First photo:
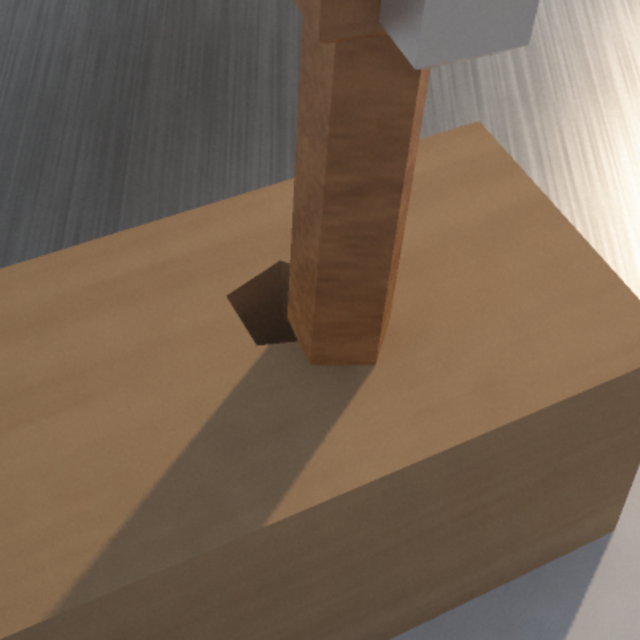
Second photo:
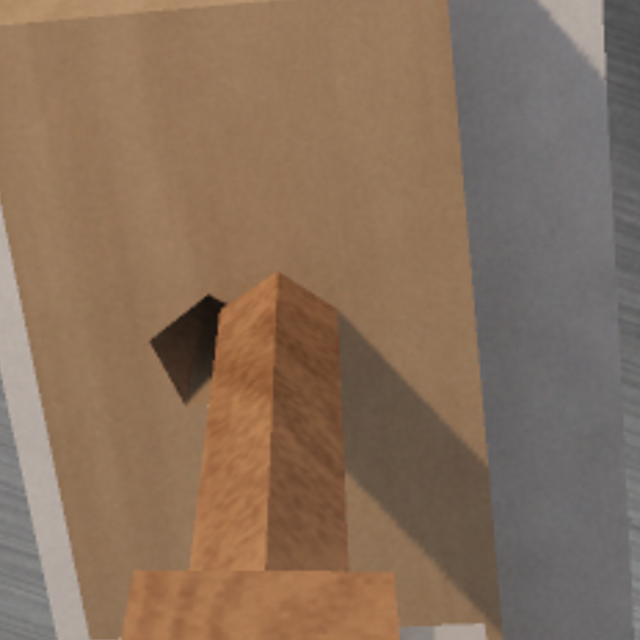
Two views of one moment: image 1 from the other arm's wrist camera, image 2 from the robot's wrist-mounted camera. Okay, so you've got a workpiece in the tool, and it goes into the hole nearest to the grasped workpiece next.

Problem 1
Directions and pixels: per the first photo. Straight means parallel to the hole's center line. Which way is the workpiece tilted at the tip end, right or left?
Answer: Left

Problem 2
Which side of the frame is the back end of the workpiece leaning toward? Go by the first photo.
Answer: Right

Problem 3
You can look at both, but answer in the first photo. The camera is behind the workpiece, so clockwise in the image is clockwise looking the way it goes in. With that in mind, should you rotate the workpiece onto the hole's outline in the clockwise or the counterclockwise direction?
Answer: Rotate it in the counterclockwise direction.

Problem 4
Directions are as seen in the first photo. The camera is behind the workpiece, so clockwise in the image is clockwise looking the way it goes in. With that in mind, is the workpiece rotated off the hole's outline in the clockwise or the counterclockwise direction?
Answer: It's rotated off in the clockwise direction.

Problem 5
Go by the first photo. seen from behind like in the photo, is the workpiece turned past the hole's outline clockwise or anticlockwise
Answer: clockwise

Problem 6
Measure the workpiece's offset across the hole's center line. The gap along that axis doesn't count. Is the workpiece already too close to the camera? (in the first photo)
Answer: Yes

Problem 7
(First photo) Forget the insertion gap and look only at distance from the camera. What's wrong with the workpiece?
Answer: Too close to the camera.

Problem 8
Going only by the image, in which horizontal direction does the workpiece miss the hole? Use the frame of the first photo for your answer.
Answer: Rightward
